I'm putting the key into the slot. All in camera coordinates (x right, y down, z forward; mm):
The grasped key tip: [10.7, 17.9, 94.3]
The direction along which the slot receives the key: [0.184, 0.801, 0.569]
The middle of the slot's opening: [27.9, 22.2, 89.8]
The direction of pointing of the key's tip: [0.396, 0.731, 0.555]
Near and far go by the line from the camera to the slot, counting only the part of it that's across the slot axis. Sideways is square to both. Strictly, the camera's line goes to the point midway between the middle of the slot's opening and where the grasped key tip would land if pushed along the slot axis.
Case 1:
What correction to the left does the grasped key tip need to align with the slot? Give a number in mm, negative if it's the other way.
-17.2
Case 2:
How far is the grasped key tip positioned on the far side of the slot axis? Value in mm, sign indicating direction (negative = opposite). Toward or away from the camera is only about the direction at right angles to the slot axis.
4.5
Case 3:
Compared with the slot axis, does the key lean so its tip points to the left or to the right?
Right
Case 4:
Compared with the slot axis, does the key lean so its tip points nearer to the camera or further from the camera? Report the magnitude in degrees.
3° further
